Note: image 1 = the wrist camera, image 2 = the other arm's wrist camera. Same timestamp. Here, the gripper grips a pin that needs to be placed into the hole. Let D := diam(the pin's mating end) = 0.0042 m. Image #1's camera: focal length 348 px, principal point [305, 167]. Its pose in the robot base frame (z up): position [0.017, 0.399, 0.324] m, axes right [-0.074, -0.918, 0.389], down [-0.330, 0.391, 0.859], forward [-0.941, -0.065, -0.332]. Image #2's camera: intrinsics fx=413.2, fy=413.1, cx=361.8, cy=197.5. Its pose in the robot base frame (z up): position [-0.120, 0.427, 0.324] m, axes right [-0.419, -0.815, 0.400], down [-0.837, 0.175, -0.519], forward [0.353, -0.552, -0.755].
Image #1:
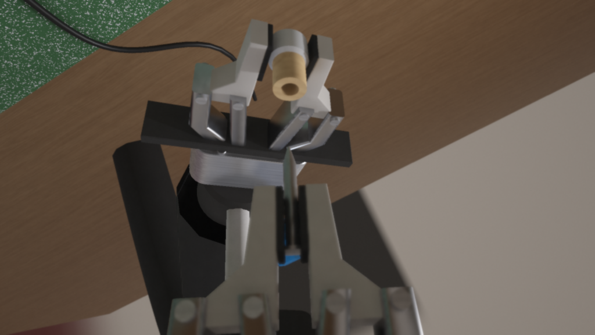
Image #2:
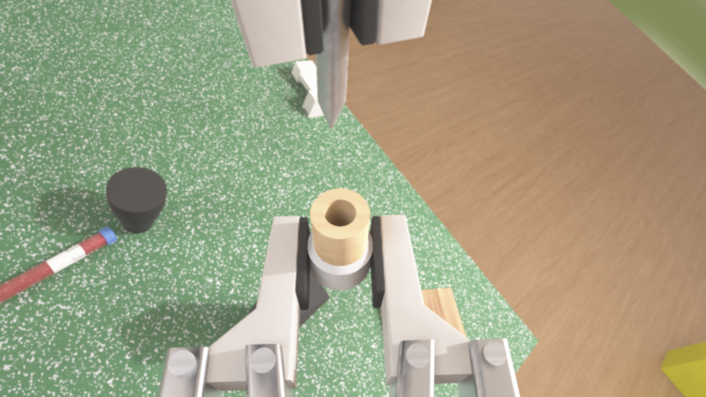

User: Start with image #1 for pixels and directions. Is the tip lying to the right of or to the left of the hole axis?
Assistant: left
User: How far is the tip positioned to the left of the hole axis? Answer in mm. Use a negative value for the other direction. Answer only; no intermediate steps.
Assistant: 1.2
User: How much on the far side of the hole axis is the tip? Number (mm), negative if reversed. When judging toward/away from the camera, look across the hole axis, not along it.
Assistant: -0.6
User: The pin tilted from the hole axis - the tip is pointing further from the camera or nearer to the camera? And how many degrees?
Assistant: nearer, 4°
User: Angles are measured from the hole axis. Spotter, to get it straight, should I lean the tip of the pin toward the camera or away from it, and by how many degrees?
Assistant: Away from the camera, 4°
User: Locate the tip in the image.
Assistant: [288, 146]
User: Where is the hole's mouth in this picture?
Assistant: [289, 89]
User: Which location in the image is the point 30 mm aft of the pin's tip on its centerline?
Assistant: [292, 239]
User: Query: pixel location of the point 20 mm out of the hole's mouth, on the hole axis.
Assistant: [291, 135]
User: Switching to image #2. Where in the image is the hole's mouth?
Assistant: [340, 212]
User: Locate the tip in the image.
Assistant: [331, 127]
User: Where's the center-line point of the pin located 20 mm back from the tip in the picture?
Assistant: [332, 13]
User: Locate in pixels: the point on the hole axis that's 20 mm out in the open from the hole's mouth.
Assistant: [340, 147]
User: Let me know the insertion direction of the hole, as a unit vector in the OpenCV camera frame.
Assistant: [-0.04, 0.57, 0.82]
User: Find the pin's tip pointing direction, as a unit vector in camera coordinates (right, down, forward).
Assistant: [-0.07, 0.51, 0.86]
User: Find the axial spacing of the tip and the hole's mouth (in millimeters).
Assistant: 24.6 mm
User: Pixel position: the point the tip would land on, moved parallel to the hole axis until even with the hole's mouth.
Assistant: [333, 211]
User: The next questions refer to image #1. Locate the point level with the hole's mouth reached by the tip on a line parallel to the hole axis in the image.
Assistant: [286, 88]
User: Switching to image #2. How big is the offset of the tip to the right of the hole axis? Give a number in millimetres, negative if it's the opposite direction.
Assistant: -1.4
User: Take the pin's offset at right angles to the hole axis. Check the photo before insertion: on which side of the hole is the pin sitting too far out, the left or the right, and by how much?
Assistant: The left, 1.4 mm
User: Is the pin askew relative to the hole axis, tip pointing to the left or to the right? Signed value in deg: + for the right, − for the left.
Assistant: -1
